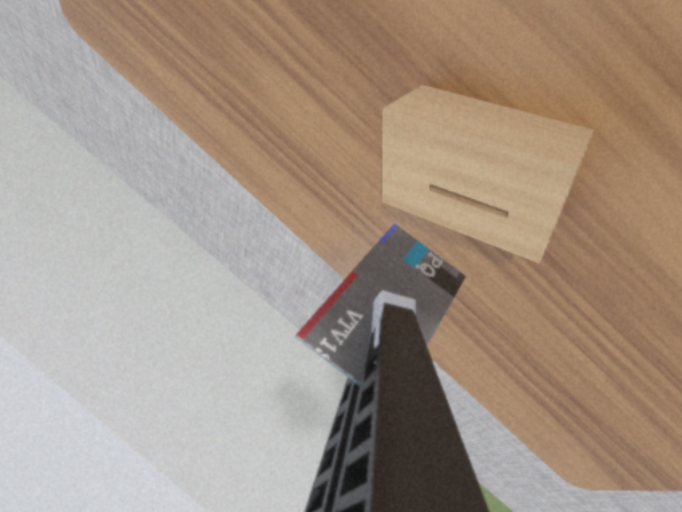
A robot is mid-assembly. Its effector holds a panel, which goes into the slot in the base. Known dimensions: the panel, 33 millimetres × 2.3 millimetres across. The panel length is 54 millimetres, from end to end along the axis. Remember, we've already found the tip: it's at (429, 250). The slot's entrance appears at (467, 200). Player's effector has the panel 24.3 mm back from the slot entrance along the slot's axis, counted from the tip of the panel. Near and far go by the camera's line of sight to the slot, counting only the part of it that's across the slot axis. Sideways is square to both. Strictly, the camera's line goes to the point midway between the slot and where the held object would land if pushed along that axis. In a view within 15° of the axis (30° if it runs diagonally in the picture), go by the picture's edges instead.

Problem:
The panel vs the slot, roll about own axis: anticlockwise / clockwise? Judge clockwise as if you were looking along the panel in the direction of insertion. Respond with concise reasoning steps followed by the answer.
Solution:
Across its tip, its midline runs from (393, 224) to (465, 277)
Matched to the slot, that would run from (390, 235) to (470, 267)
So it's rolled about 22° clockwise
Final answer: Clockwise

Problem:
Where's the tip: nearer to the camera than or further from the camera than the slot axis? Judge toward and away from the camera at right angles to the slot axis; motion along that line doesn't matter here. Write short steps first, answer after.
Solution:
Tip at (429, 250), slot at (467, 200)
Gap along the axis ≈ 24.3 mm
Pushed straight in, it lands at (456, 217)
Its miss has a component of 20.0 px further from the camera
Scale that way ≈ 1.93 px/mm
Offset = 20.0 / 1.93 = 10.4 mm
Final answer: Further

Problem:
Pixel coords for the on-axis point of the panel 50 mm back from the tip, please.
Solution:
(352, 359)

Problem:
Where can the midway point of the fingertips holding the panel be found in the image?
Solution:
(387, 308)

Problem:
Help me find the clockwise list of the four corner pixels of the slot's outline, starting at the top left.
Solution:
(429, 183), (509, 211), (507, 218), (428, 190)

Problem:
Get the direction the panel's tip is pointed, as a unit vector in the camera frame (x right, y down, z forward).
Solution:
[0.45, -0.59, 0.67]

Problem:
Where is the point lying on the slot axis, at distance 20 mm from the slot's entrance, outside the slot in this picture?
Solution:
(445, 227)

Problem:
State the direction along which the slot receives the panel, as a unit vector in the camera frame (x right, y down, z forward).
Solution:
[0.47, -0.56, 0.68]

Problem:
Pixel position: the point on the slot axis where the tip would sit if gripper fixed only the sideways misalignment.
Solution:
(440, 234)
